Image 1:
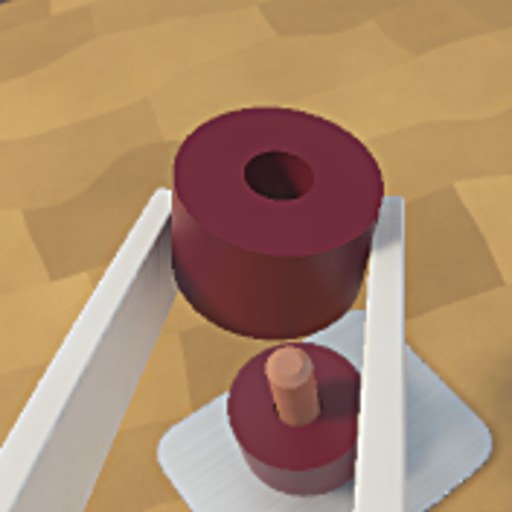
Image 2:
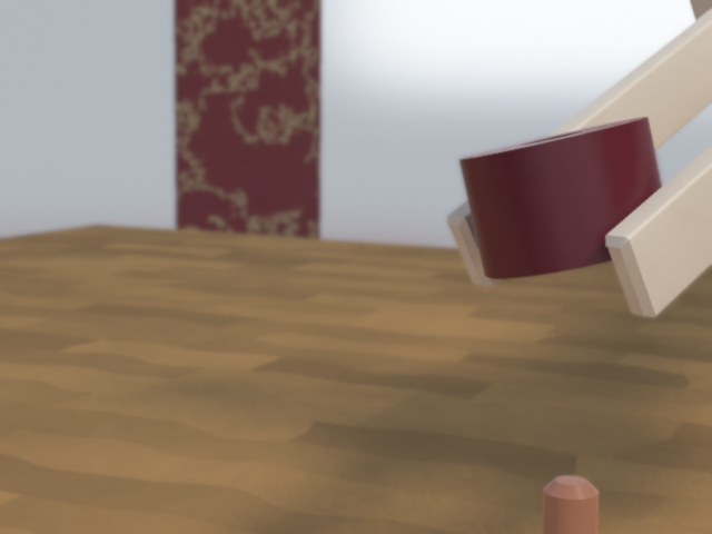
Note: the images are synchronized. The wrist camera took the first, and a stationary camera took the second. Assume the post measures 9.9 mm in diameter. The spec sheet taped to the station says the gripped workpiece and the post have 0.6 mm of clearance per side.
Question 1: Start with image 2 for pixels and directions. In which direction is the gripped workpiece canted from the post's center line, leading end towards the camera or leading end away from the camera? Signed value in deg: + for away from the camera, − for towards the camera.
0
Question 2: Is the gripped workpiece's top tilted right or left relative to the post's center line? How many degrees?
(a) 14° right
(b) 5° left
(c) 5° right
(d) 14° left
d
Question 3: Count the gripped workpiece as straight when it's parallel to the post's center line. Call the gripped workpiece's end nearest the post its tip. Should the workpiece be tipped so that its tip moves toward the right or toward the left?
Its tip should move toward the left.
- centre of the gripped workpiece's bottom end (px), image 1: [267, 263]
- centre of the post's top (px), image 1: [288, 363]
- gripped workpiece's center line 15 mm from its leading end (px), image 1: [275, 202]
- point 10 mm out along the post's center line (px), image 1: [283, 342]
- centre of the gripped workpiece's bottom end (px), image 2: [577, 256]
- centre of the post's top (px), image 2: [571, 480]
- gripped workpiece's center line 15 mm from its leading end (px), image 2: [559, 173]
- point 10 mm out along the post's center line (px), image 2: [573, 426]
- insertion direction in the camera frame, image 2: [-0.01, 0.99, 0.13]
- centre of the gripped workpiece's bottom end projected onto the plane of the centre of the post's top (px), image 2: [570, 479]
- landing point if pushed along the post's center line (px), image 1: [289, 363]
